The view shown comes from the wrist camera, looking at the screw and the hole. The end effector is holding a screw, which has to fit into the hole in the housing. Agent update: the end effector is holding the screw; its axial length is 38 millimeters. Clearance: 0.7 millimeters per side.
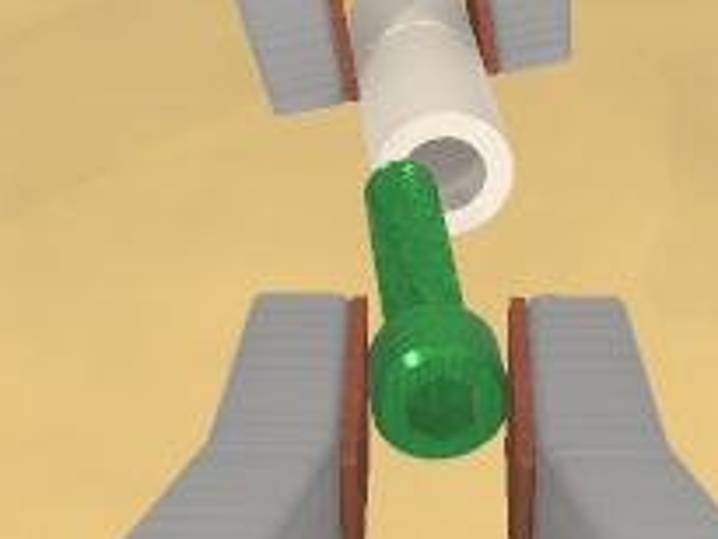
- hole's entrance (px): [443, 175]
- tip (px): [400, 190]
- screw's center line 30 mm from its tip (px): [432, 356]
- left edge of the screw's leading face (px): [365, 198]
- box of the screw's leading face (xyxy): [364, 159, 435, 221]
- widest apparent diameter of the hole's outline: 86 px
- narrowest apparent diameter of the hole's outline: 74 px
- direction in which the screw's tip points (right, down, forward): [-0.10, -0.37, 0.92]
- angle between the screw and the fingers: 8°

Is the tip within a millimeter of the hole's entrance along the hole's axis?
no
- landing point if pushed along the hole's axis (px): [397, 177]
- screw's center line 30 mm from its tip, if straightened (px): [432, 356]

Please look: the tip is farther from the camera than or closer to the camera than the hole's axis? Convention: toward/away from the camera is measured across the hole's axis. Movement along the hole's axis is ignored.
closer

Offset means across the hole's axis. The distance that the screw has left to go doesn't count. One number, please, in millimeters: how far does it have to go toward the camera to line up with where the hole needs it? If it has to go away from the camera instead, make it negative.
-1.0 mm

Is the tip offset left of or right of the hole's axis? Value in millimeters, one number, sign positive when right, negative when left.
-4.9

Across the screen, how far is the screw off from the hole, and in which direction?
4.9 mm to the left
